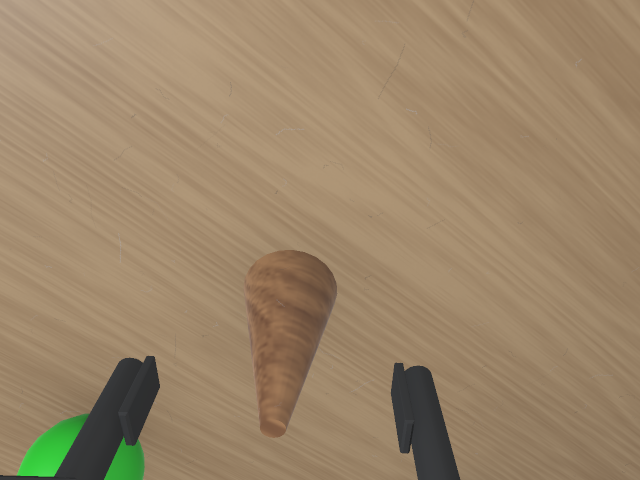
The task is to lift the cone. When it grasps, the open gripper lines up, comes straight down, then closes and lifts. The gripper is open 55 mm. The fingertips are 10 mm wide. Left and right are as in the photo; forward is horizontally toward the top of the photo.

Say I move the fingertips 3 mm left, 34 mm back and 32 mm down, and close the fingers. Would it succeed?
Yes.

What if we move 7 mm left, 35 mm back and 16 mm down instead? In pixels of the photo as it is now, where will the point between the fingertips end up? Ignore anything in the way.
[261, 423]

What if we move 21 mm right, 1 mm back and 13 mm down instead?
[361, 342]

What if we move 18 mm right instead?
[352, 374]
